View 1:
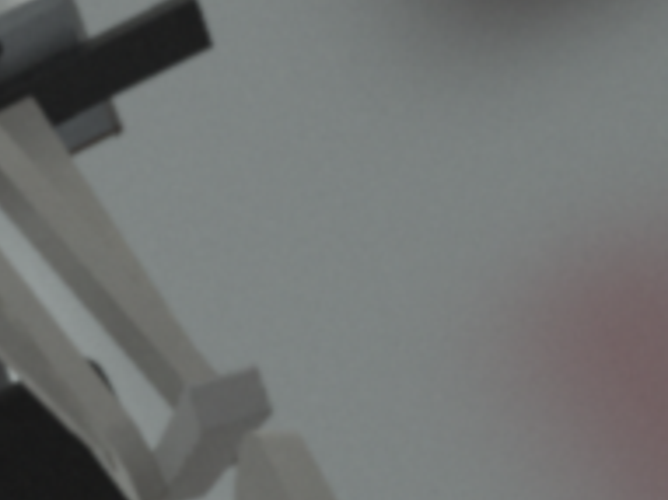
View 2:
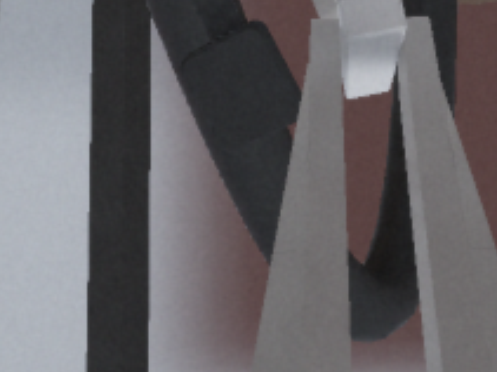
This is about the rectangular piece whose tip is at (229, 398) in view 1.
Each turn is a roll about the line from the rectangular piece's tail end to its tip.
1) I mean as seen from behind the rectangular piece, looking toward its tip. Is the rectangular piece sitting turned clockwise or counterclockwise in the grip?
counterclockwise
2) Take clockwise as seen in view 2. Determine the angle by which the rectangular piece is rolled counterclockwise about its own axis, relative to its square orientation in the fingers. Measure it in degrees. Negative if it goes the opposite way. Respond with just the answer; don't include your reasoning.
10.1
